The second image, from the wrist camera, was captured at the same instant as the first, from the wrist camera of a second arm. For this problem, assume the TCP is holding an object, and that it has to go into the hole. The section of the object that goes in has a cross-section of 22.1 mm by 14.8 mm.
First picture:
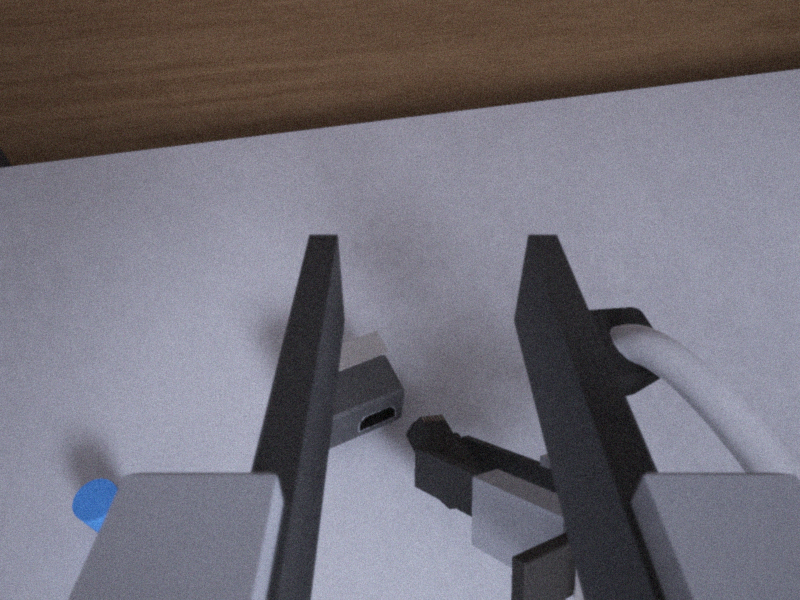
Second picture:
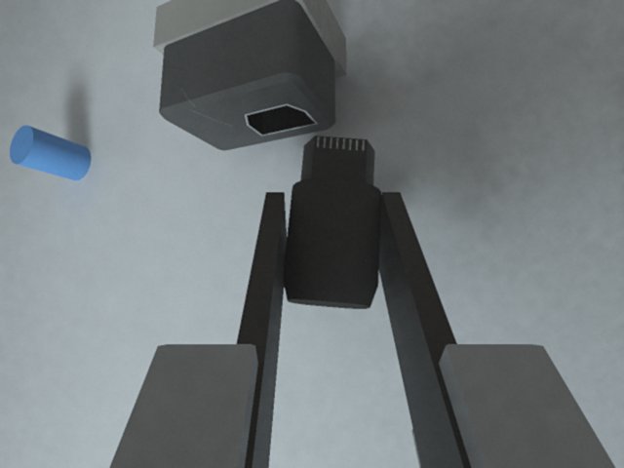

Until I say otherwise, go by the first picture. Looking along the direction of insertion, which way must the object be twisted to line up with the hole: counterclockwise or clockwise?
counterclockwise
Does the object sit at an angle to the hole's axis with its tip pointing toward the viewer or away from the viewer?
away
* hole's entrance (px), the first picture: (377, 417)
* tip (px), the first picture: (426, 424)
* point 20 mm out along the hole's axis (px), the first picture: (392, 448)
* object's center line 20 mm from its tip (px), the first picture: (442, 452)
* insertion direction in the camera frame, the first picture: [-0.44, -0.72, 0.54]
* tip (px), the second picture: (339, 149)
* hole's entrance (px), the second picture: (277, 120)
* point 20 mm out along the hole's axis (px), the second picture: (276, 174)
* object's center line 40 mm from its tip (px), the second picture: (330, 275)
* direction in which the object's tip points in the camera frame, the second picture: [0.08, -0.96, 0.27]
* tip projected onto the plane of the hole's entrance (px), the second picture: (338, 103)
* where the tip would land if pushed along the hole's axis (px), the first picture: (413, 401)
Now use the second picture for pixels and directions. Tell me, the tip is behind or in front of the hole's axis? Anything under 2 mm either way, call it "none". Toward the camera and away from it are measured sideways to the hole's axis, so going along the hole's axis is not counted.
in front
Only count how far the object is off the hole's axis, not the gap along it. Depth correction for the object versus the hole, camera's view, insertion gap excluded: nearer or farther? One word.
farther
